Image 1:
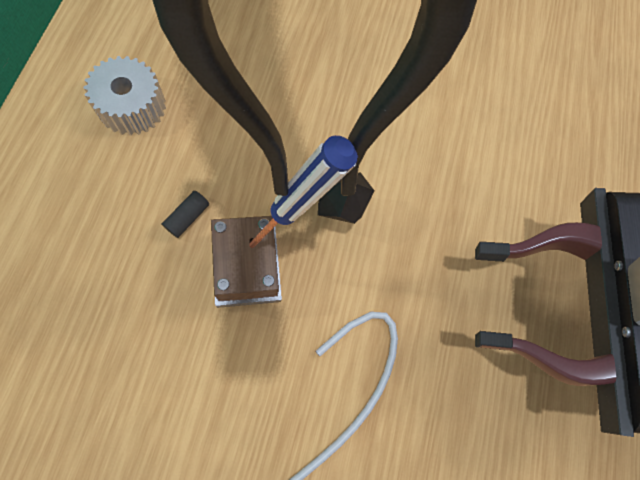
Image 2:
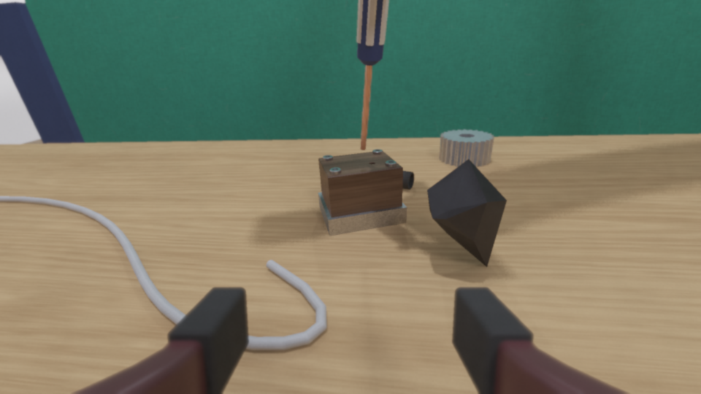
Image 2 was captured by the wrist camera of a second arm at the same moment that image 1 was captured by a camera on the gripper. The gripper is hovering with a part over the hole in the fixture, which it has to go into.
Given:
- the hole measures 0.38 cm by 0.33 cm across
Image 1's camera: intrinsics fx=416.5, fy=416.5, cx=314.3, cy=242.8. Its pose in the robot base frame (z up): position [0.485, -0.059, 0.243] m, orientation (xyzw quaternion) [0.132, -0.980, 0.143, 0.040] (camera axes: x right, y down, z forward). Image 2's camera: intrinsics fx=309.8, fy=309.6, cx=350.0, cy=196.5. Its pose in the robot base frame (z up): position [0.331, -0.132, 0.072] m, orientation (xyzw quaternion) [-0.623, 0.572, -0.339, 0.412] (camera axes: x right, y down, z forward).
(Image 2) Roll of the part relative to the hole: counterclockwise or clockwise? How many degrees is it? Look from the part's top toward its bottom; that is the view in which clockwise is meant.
Can't tell exactly from this view: probably between 19 degrees clockwise and 23 degrees counterclockwise. A closer look or another angle would help.

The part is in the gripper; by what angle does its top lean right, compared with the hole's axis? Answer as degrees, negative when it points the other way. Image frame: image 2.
5

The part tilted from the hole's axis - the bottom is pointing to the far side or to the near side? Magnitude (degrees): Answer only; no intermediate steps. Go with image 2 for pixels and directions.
16 degrees to the far side

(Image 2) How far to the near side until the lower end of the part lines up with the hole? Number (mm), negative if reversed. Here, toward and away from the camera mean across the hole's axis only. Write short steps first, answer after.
Image 2: bottom at (363, 149), hole at (372, 163)
Image 1: bottom at (251, 245), hole at (252, 240)
Let g be the gap along the axis, d the offset away from image 2's camera, and s the offset to the right in image 2
s ≈ -5.2 mm
In image 2 it looks 8.4 mm out along the axis: 0.94 g + 0.33 d = 8.4
In image 1 it looks -0.5 mm across the axis (right is positive): -0.95 d + 0.3 s = -0.5
Solving: g = 9.3 mm, d = -1.1 mm
Answer: -1.1

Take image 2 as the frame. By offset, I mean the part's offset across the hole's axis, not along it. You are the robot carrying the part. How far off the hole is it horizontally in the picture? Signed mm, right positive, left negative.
-5.2 mm

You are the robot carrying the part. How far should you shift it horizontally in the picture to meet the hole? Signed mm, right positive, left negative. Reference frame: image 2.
+5.2 mm
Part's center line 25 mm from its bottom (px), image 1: (265, 231)
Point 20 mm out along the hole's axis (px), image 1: (251, 230)
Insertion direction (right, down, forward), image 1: [-0.12, 0.27, 0.96]
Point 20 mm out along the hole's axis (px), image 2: (371, 130)
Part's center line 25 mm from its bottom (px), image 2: (365, 110)
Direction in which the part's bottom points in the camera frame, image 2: [-0.03, 0.74, 0.67]
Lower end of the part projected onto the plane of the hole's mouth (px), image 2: (363, 164)
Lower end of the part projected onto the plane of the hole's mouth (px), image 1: (252, 249)
